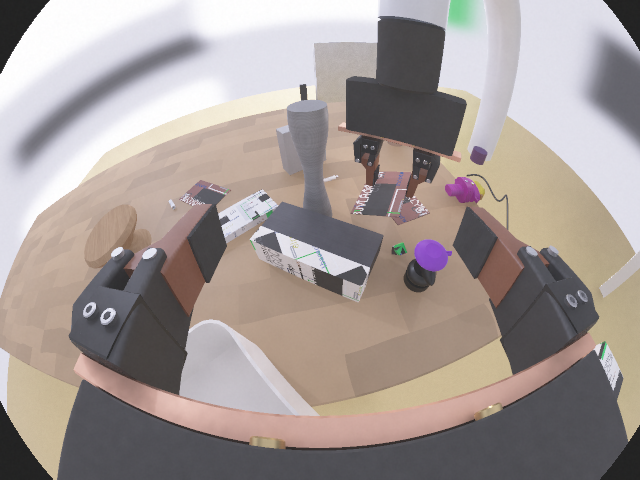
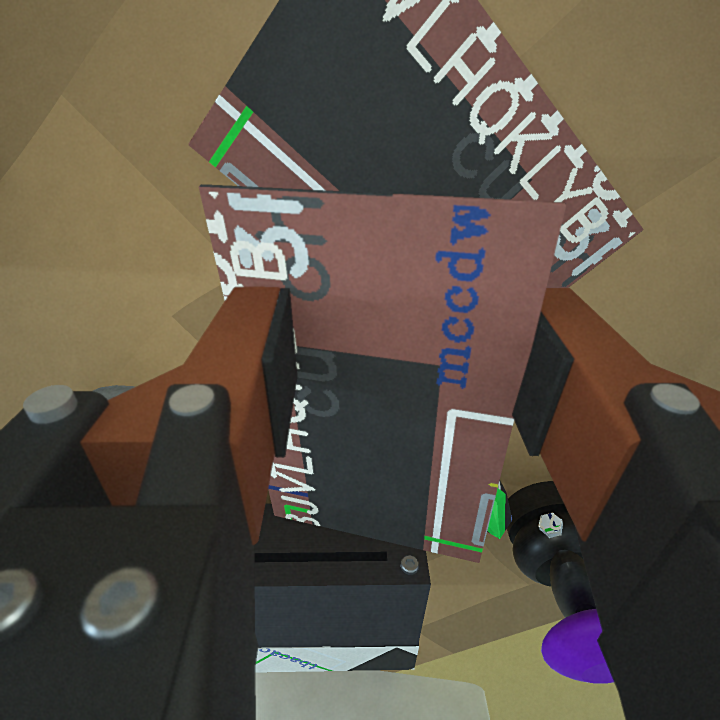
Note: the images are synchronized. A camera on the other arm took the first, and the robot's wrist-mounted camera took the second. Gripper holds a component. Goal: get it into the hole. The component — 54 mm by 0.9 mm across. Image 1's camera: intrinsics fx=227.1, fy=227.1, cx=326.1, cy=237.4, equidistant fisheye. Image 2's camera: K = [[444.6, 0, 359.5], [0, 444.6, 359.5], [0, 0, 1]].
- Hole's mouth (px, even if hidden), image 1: (345, 227)
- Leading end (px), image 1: (373, 215)
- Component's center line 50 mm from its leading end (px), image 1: (384, 187)
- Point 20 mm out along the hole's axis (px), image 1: (352, 215)
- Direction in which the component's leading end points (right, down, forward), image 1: [-0.41, 0.73, -0.55]
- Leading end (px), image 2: (371, 537)
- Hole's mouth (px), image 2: (293, 557)
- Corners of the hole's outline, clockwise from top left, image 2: (200, 553), (386, 551), (387, 560), (197, 563)
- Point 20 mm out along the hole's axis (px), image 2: (288, 516)
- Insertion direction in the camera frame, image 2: [-0.01, 0.81, 0.59]
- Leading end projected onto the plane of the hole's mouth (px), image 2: (369, 581)
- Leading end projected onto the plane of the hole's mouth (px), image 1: (366, 229)

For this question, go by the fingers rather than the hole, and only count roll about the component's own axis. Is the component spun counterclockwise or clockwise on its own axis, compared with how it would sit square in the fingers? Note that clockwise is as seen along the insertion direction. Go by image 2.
Clockwise

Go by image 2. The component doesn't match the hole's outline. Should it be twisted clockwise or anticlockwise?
anticlockwise

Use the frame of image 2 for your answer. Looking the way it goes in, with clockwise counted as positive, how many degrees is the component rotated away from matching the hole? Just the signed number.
+16

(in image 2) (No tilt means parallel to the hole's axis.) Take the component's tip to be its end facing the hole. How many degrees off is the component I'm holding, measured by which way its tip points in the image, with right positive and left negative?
2°

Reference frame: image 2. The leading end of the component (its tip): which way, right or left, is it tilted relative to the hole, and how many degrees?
Right, 2°

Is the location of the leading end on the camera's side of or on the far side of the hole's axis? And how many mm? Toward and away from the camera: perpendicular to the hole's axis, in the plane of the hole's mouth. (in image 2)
Camera's side, 9.2 mm

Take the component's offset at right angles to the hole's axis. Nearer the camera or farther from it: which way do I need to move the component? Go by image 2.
Farther from it.

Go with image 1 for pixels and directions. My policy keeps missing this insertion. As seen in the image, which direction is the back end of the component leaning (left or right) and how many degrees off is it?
Left, 2 degrees

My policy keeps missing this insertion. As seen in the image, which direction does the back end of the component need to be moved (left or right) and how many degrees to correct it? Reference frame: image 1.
Right, 2 degrees
